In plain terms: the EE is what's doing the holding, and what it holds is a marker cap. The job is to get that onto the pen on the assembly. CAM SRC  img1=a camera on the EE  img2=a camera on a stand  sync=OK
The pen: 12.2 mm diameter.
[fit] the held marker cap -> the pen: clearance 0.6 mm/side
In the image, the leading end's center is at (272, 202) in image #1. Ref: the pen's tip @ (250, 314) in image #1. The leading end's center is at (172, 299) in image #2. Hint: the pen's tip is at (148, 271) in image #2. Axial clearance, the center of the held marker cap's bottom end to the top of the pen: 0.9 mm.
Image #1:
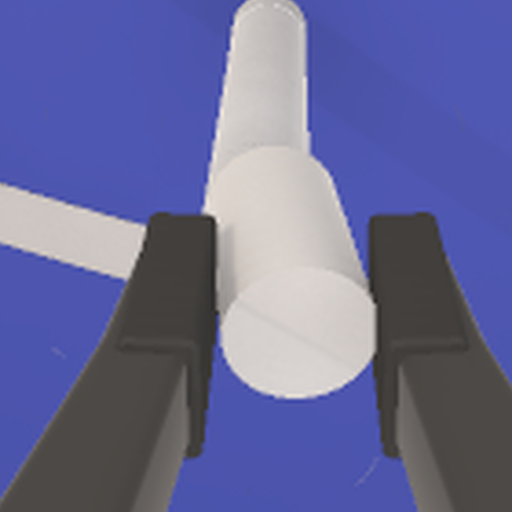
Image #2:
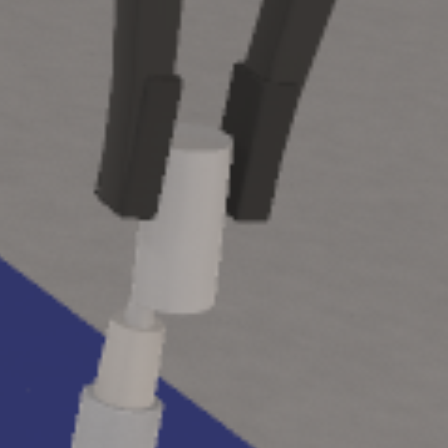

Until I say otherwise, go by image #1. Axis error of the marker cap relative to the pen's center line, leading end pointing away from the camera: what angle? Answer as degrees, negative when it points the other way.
1

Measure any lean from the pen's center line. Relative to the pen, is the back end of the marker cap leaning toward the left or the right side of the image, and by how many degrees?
Toward the right side, 6 degrees

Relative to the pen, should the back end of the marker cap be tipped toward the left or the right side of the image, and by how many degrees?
Toward the left side, 6 degrees

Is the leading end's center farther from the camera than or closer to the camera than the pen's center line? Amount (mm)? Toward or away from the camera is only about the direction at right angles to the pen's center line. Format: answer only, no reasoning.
Closer, 17.4 mm

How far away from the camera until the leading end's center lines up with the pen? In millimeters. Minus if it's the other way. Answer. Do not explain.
17.4
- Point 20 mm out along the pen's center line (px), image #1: (245, 395)
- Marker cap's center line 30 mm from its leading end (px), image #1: (297, 317)
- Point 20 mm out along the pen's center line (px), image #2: (167, 178)
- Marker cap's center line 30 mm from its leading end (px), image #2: (188, 155)
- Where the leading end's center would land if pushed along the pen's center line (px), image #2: (171, 303)
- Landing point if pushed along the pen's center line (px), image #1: (273, 199)

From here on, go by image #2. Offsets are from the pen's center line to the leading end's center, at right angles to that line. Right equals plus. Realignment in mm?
-5.7 mm

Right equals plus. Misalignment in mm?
5.7 mm
